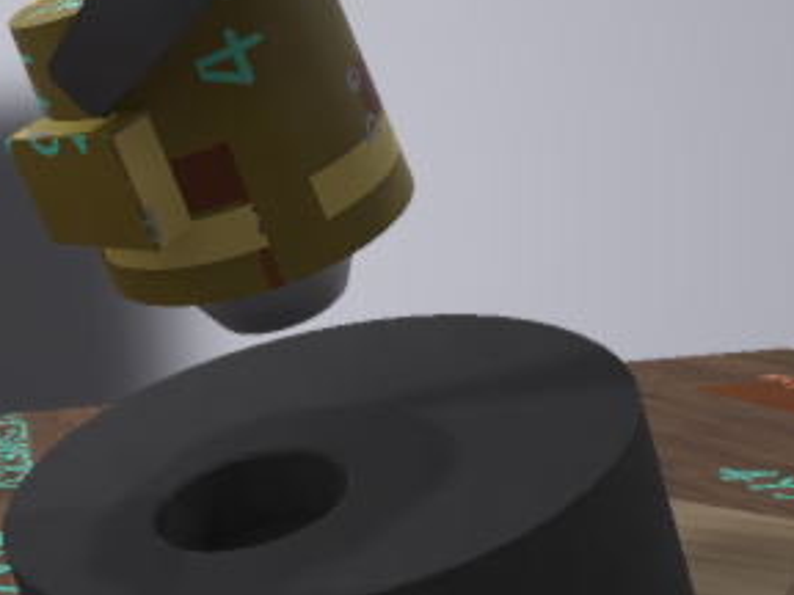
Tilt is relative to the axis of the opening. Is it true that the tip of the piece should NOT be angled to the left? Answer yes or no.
no

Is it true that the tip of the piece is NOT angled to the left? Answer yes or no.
yes

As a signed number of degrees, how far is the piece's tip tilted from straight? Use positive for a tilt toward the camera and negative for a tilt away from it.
-10°

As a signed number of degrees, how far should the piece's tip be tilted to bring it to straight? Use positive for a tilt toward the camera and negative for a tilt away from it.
+10°

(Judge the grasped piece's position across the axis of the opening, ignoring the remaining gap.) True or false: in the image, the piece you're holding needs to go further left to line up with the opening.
True

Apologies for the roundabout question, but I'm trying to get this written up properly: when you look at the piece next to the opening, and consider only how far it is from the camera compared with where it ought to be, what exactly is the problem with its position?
It's too far from the camera
